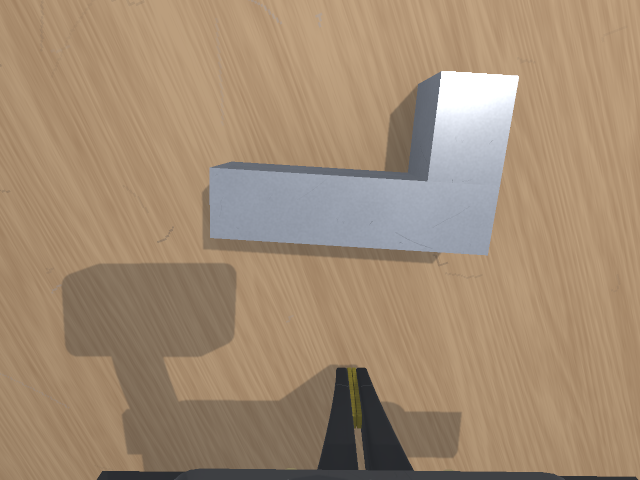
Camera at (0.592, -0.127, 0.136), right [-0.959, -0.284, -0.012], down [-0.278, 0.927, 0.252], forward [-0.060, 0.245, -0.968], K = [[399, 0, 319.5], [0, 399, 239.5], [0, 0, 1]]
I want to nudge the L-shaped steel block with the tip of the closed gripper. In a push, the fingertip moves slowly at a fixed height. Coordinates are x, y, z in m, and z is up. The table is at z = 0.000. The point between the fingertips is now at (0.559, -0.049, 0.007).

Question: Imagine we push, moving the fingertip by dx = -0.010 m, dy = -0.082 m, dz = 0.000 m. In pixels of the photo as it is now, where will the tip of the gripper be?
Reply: (458, 163)

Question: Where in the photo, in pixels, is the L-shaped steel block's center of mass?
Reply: (376, 186)

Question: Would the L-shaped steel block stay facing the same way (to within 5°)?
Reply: No

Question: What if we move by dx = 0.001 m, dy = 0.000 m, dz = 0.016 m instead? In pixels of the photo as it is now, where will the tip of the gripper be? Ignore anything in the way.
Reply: (351, 401)
